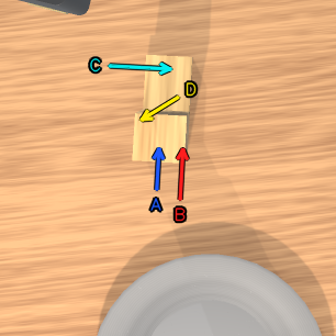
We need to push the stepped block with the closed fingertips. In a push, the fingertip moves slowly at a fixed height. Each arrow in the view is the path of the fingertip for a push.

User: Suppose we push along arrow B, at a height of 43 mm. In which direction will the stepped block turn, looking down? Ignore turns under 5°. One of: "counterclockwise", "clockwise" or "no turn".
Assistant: counterclockwise

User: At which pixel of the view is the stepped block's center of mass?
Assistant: [164, 123]

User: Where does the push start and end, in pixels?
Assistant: From [180, 198] to [182, 149]
